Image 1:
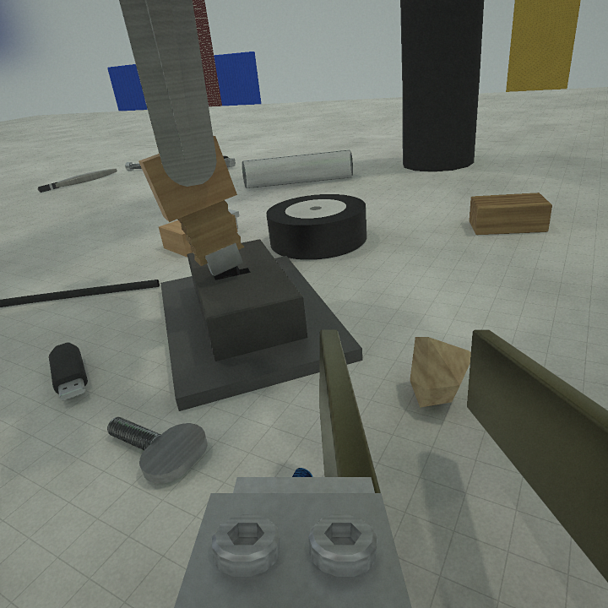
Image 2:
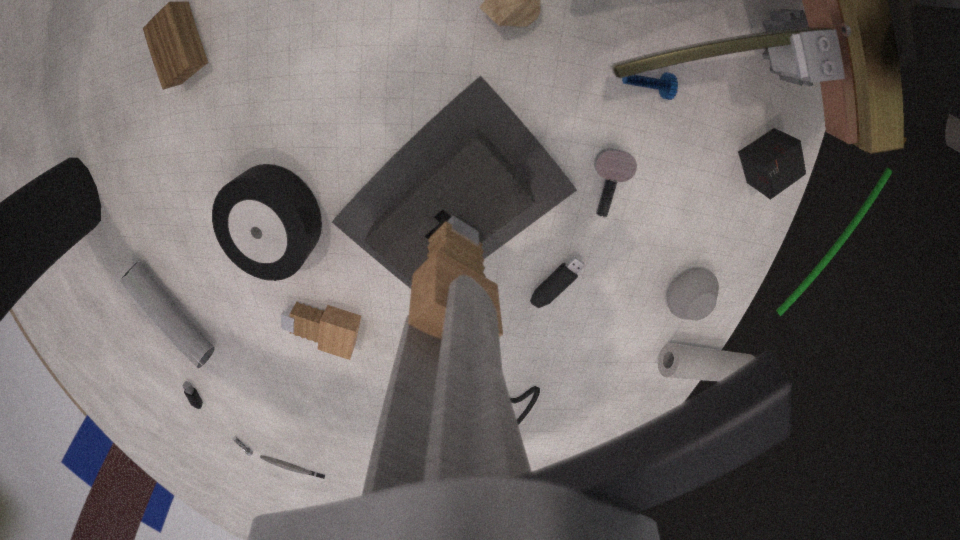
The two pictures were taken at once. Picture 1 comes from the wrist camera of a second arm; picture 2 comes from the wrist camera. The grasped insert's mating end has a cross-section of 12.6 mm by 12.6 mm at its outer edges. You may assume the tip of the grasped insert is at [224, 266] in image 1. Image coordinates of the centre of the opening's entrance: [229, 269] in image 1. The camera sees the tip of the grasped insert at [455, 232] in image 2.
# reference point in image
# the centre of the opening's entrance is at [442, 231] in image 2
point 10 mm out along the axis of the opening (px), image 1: [225, 247]
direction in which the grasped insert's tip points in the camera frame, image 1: [0.29, 0.86, 0.43]
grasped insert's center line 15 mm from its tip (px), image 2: [455, 258]
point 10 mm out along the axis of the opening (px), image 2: [440, 243]
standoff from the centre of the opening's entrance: 4 mm
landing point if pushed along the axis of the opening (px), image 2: [456, 227]
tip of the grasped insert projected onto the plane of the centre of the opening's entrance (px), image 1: [226, 276]
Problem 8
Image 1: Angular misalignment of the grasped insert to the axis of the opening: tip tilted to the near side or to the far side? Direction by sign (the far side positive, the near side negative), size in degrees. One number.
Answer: -4.3
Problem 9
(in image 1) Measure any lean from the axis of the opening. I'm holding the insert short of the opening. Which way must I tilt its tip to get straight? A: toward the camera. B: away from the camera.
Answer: B
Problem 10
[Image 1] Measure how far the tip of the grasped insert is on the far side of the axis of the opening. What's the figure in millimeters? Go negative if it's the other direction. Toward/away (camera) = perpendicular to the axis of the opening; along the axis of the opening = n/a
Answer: -6
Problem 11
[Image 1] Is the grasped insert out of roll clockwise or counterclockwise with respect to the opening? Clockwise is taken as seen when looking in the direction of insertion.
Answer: counterclockwise
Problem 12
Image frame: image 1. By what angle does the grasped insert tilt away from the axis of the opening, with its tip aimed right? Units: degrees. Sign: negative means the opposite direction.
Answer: 10.8
